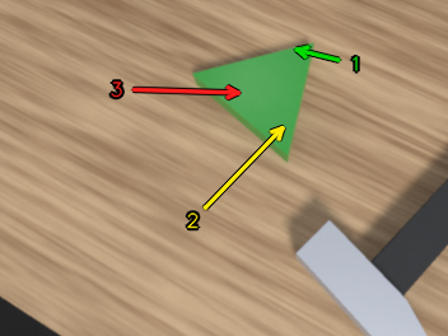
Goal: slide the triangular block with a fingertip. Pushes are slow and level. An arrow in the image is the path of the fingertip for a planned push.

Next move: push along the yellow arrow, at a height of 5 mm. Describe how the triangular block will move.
It slides, and turns counterclockwise by about 25° (seen from above).
